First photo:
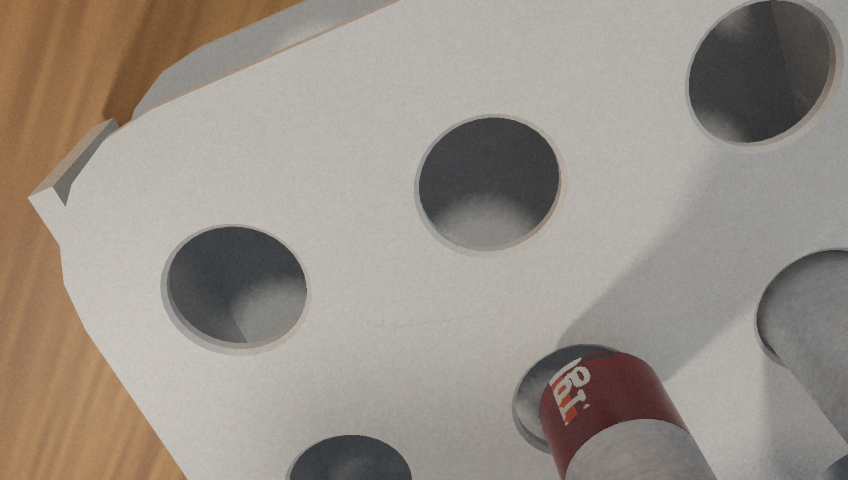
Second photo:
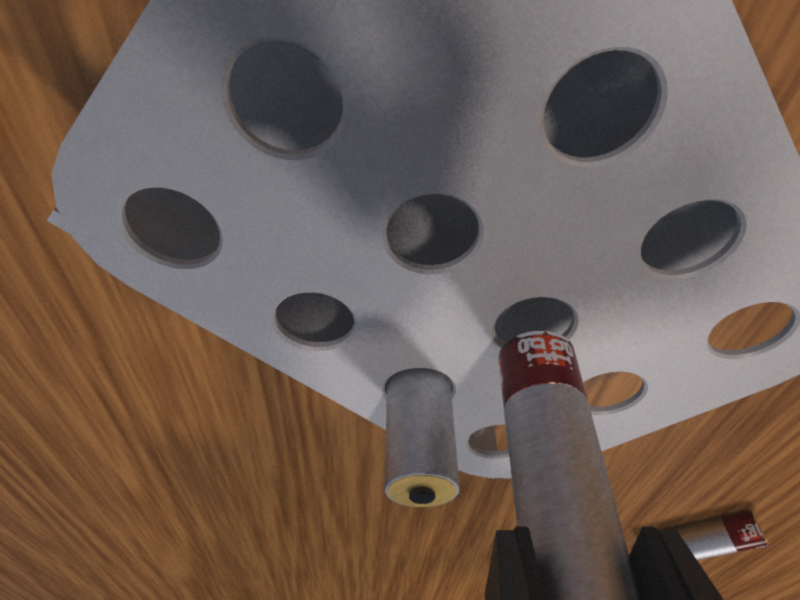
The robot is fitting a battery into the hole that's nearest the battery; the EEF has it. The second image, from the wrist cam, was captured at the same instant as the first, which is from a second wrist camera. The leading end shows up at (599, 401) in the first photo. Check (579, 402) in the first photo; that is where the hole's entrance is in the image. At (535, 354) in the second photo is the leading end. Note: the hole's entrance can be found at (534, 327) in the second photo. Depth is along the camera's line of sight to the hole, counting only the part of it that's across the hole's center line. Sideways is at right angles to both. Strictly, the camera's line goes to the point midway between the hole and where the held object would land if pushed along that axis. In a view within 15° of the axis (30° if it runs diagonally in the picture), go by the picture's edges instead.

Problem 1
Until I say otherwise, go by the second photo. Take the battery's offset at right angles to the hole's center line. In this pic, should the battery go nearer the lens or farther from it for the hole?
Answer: Nearer
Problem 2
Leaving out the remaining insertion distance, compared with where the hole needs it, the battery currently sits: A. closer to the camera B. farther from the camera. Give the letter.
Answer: B
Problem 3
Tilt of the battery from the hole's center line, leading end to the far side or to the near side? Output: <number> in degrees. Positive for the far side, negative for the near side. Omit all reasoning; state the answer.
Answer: +2
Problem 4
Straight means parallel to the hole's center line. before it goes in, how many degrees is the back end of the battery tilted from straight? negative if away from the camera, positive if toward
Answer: +2°
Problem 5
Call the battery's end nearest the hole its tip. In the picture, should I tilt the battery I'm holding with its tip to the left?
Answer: Yes
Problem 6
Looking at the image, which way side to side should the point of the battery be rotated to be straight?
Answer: Left
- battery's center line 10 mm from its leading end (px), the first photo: (626, 460)
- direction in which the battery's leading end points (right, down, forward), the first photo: [-0.10, -0.45, 0.89]
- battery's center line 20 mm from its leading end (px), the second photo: (553, 448)
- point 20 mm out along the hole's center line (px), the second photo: (558, 416)
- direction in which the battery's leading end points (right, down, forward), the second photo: [0.06, -0.68, 0.73]
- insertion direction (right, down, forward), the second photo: [0.00, -0.69, 0.72]
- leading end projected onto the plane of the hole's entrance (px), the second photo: (531, 338)
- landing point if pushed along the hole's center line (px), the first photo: (591, 381)
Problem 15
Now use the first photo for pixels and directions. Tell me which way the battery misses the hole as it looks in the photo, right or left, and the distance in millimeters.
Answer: Right, 2 millimeters
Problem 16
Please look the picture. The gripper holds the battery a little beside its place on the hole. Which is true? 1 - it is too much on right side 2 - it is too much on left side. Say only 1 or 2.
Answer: 1
